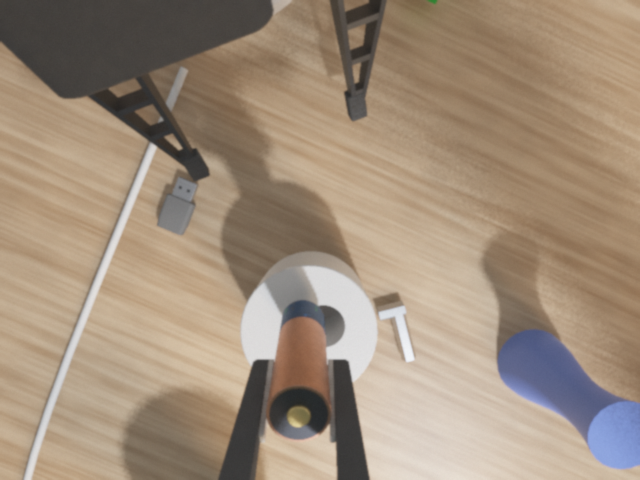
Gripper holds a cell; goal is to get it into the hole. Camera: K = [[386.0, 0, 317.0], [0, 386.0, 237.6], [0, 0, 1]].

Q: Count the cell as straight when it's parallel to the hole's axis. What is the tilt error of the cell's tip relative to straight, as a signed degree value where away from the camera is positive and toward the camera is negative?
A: -7°
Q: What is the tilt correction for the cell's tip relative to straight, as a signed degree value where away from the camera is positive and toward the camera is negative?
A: +7°
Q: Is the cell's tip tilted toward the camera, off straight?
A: Yes.
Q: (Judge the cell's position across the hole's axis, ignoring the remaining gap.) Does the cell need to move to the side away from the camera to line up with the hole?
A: Yes
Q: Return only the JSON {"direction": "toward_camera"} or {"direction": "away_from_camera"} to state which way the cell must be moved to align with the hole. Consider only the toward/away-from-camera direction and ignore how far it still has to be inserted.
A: {"direction": "away_from_camera"}
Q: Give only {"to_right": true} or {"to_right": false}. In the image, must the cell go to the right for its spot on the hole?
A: {"to_right": true}
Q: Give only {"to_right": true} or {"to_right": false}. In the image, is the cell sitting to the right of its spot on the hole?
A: {"to_right": false}
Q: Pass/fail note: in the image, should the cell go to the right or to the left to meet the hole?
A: To the right
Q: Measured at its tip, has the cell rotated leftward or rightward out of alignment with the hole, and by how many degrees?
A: Leftward, 2°
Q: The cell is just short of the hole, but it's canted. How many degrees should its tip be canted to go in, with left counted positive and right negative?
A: -2°
